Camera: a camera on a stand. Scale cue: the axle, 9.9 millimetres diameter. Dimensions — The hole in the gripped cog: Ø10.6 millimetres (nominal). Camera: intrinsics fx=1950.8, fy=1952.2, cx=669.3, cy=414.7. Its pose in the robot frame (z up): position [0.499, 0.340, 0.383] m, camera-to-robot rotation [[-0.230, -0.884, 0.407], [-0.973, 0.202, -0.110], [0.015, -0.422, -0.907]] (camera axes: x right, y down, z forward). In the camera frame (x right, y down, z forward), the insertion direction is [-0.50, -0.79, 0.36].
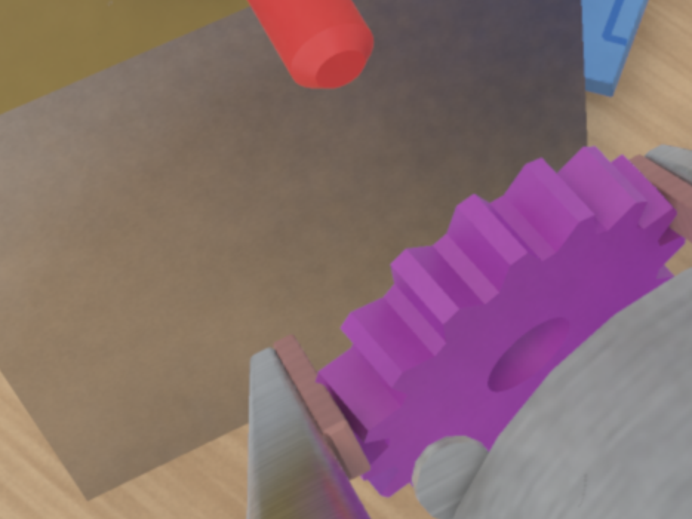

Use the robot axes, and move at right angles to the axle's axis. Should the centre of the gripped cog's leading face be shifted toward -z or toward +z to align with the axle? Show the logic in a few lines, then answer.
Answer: Move to the right ≈ -0.2 mm, along [0.28, -0.94, 0.18]
Move further from the camera ≈ 0.8 mm, along [0.05, -0.17, -0.98]
z: -0.2 × 0.18 + 0.8 × -0.98 = -0.8 mm
Final answer: -z

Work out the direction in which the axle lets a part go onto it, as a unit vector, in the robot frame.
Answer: [0.96, 0.28, 0.00]

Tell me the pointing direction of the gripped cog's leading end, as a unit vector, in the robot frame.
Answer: [0.89, 0.45, 0.03]

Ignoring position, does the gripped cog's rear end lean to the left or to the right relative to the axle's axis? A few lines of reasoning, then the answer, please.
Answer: Leading end at [480, 300]
10 mm back along its center line: [541, 368]
If it were straight, that would be at [526, 377]
The difference has a component of 17.4 px to the right
At about 9.93 px/mm, that's 17.4 / 9.93 = 1.8 mm
Its rear end leans asin(1.8 / 10) = 10° that way, so its leading end points to the left
Final answer: Right

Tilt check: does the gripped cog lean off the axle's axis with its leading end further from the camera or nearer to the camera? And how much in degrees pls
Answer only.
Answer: Nearer, 4°

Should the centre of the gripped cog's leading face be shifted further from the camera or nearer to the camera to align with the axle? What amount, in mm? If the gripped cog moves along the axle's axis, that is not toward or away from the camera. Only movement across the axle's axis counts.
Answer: Further, 0.8 mm

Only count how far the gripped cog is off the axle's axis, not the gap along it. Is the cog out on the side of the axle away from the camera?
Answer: No

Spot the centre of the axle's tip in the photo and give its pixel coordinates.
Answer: [340, 69]

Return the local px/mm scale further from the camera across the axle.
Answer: 5.3

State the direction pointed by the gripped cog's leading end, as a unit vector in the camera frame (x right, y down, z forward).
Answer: [-0.65, -0.71, 0.29]

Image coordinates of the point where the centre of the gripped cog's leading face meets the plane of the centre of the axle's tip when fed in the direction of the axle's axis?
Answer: [339, 65]

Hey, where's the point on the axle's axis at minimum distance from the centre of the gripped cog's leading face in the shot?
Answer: [480, 304]
